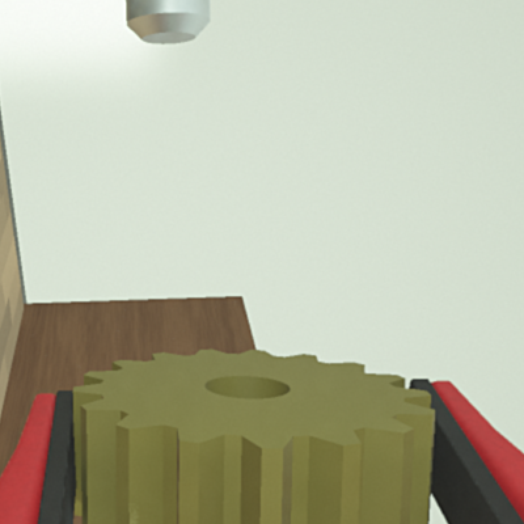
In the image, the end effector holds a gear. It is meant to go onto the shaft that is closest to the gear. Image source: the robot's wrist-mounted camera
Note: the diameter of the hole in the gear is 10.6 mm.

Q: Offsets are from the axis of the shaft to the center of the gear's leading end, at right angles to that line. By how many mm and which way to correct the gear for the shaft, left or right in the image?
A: 8.6 mm left

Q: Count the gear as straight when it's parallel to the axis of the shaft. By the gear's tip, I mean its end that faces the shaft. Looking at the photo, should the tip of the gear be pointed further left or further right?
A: It should be pointed further left.

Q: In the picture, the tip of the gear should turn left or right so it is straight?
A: left

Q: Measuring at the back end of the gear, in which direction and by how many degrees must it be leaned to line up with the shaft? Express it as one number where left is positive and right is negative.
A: -2°
